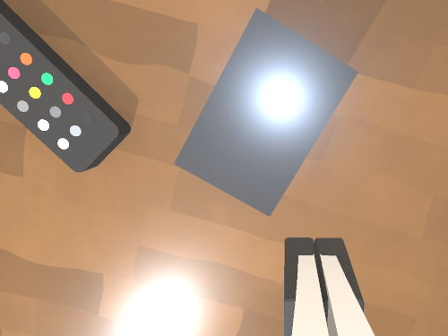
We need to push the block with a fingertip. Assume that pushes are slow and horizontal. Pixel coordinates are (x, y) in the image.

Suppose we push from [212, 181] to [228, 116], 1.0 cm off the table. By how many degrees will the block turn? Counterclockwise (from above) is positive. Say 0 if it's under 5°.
-21
